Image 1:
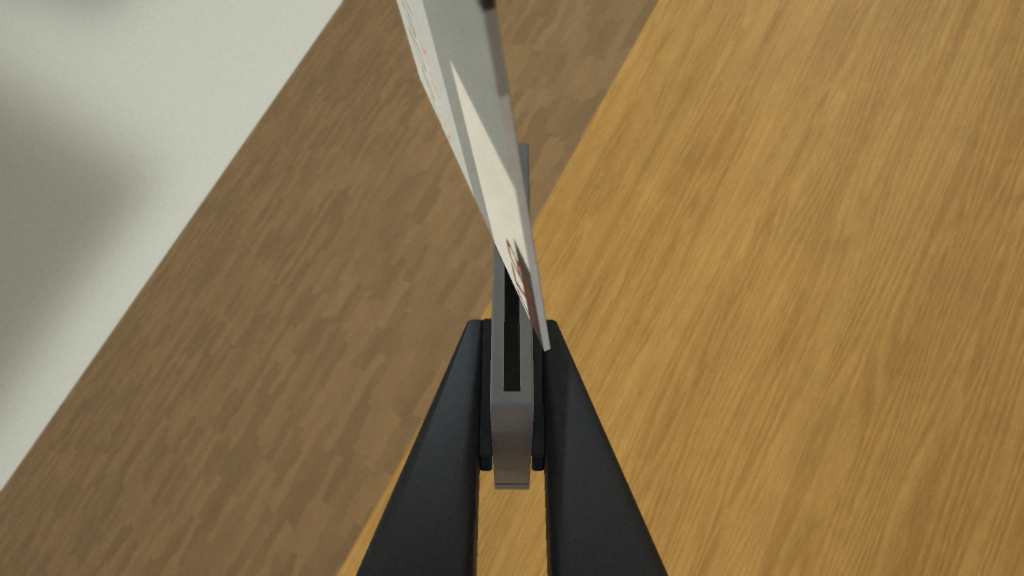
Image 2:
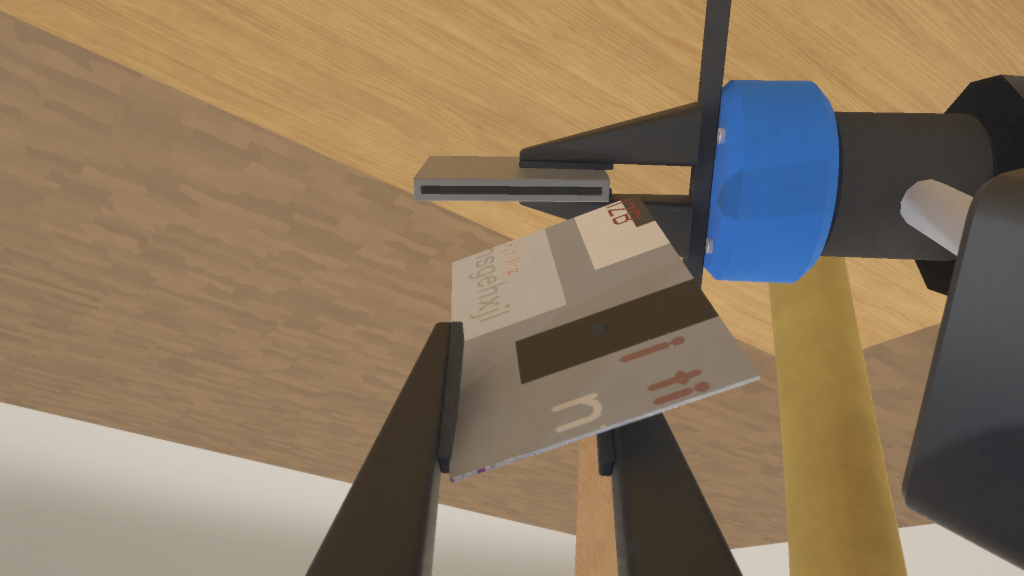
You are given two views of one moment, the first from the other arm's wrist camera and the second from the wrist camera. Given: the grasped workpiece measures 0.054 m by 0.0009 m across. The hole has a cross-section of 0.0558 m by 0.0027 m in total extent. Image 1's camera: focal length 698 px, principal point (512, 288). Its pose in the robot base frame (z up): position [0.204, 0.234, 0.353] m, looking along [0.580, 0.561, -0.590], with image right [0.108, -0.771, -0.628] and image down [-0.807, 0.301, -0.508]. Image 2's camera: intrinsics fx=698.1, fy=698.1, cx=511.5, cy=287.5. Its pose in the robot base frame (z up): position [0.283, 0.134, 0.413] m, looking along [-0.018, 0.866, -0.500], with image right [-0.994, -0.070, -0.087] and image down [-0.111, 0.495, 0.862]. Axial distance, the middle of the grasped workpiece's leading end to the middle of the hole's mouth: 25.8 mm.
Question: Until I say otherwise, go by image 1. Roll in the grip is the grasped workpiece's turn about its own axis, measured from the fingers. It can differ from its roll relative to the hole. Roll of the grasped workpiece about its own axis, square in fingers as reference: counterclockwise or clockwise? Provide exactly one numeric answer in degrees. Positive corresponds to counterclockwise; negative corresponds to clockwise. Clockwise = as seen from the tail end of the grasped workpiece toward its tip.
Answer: 20

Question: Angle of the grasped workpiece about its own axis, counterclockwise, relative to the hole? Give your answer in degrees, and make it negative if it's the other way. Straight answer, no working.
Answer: 21

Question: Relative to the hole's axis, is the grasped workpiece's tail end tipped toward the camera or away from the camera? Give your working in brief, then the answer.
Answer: Tip at (476, 196)
30 mm back along its center line: (433, 26)
If it were straight, that would be at (465, 9)
The difference has a component of 14.4 px toward the camera
At about 5.35 px/mm, that's 14.4 / 5.35 = 2.7 mm
Its tail end leans asin(2.7 / 30) = 5° that way, so its tip points away from the camera
Answer: toward

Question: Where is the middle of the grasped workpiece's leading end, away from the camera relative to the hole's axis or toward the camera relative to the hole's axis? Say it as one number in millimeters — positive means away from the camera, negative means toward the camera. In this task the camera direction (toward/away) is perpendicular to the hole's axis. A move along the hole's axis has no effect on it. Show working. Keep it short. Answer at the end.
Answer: Image 1: tip at (476, 196), hole at (512, 255)
Image 2: tip at (543, 230), hole at (511, 190)
Let g be the gap along the axis, d the offset away from image 1's camera, and s the offset to the right in image 1
s ≈ -5.4 mm
In image 1 it looks 8.5 mm out along the axis: 0.62 g + 0.78 d + 0.03 s = 8.5
In image 2 it looks 10.0 mm across the axis (right is positive): -0.99 d - 0.14 s = 10.0
Solving: g = 25.7 mm, d = -9.3 mm
Answer: -9.3

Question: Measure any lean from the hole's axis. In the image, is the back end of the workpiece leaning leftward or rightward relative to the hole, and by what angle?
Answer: Leftward, 7°

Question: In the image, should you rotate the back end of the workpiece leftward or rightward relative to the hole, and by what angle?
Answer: Rightward, 7°

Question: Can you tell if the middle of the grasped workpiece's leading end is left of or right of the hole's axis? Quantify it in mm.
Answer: left, 5.4 mm

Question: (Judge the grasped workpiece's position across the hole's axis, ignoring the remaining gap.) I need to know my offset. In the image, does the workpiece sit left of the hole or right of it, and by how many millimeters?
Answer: Left of it, 5.4 mm
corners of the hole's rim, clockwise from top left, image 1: (505, 149), (518, 149), (520, 391), (503, 391)
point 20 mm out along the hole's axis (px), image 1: (512, 177)
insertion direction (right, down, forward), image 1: [0.00, 0.58, 0.81]
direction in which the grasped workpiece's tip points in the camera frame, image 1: [0.12, 0.50, 0.86]
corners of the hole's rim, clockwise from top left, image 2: (420, 185), (602, 186), (602, 195), (420, 194)
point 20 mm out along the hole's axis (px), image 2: (509, 206)
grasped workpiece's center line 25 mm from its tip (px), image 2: (555, 269)
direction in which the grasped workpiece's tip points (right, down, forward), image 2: [-0.07, -0.46, 0.88]
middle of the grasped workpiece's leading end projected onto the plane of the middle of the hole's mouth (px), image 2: (542, 206)
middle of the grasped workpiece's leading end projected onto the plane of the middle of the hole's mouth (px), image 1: (482, 297)

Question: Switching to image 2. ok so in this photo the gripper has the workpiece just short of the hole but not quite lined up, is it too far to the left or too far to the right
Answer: too far to the right
